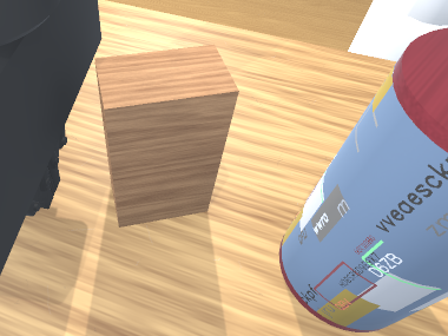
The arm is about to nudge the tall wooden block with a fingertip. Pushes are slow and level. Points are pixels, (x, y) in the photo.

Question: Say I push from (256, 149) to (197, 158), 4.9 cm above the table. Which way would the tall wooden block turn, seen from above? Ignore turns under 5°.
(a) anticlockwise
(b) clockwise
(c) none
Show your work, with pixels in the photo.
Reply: In the photo, it goes mostly left.
The center of mass is at (160, 147).
The push's line passes below the center of mass.
Pushing left, below the center of mass, turns it clockwise.
Answer: b
